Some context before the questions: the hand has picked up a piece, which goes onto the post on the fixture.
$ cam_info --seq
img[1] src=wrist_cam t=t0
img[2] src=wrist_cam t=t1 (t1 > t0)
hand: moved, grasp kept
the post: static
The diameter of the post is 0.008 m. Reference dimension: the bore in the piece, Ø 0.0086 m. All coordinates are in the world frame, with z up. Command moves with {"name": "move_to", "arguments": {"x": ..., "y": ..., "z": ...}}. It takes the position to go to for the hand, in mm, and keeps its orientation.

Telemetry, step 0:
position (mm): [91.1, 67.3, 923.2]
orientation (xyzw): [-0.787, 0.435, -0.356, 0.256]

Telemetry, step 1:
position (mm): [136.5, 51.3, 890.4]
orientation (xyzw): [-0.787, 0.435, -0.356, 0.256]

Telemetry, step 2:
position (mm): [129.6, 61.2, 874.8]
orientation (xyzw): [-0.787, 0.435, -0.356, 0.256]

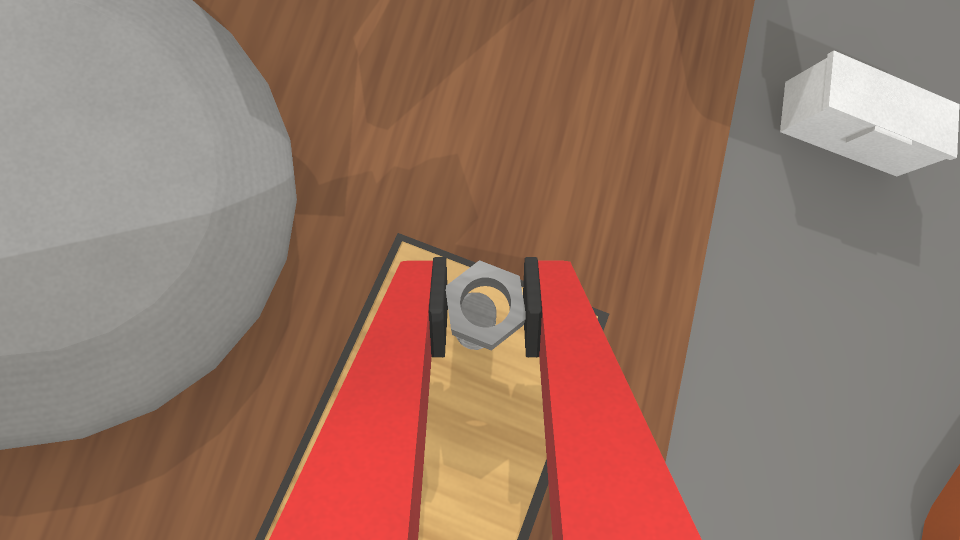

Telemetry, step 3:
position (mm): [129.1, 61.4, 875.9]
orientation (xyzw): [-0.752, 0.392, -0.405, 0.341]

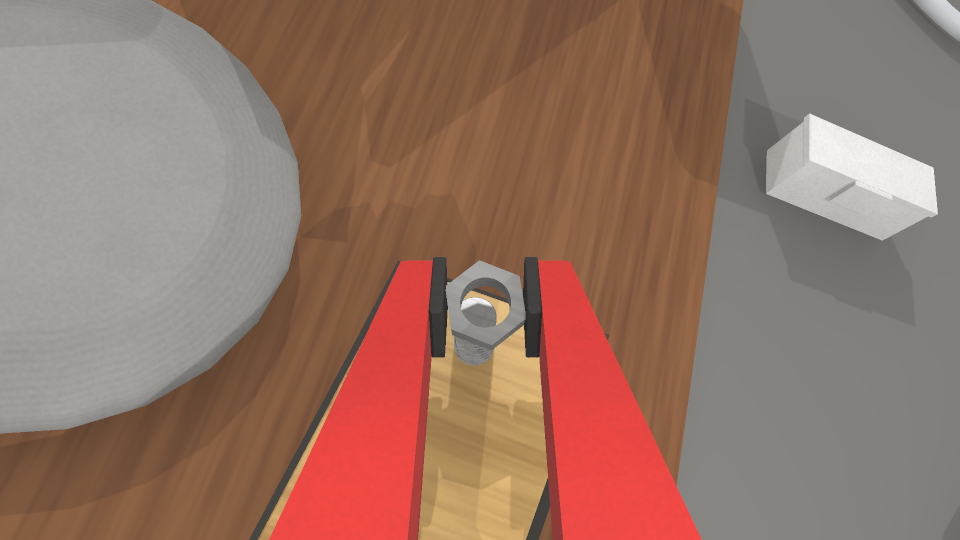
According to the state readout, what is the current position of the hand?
[129.1, 61.4, 875.9]

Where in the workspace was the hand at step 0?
[91.1, 67.3, 923.2]
